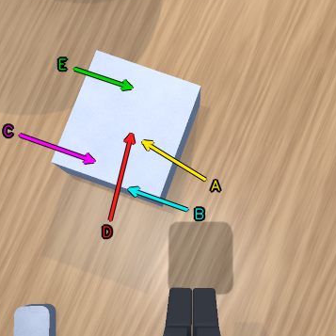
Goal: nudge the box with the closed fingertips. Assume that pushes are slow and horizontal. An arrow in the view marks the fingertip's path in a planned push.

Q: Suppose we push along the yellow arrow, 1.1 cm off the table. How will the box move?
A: It slides along with almost no turn.
